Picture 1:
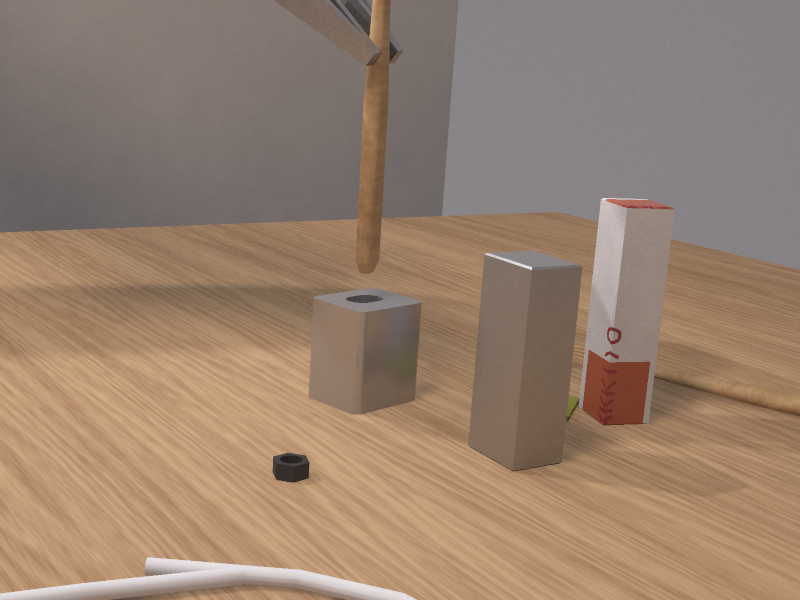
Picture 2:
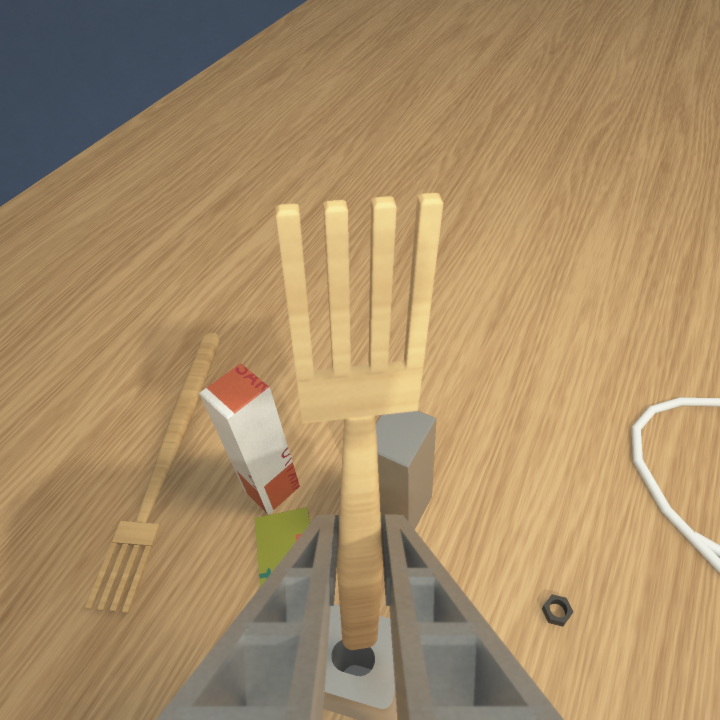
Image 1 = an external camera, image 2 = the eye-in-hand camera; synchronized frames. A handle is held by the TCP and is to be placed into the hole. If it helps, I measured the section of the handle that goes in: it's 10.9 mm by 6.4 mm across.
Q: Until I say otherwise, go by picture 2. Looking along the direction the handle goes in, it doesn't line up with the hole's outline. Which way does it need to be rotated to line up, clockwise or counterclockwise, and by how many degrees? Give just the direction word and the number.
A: clockwise 23
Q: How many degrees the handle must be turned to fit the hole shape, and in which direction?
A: 23° clockwise
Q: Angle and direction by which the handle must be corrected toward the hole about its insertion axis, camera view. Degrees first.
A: 23° clockwise
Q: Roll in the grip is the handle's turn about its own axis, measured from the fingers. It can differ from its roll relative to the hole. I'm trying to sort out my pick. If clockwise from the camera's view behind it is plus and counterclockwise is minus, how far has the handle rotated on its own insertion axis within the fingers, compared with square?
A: -8°
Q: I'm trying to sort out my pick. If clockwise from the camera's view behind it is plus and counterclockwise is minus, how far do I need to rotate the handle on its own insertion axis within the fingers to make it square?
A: 8°
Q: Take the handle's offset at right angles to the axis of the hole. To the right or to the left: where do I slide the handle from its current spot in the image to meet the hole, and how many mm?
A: To the left, 2.9 mm
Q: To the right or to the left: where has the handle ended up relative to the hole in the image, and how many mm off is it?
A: To the right, 2.9 mm
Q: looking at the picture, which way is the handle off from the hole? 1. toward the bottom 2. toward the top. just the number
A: 2
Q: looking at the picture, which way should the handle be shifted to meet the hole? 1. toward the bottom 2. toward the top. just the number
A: 1
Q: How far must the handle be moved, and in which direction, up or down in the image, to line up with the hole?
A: 1.9 mm down
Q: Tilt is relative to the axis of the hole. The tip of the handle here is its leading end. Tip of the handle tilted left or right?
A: Left
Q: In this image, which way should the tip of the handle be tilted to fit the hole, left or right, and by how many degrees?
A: Right, 4 degrees
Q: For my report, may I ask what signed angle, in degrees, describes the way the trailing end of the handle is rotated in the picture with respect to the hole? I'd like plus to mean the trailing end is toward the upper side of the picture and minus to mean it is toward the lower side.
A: +2°
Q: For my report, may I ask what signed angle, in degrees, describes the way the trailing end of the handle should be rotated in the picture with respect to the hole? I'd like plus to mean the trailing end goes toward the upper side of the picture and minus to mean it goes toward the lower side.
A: -2°
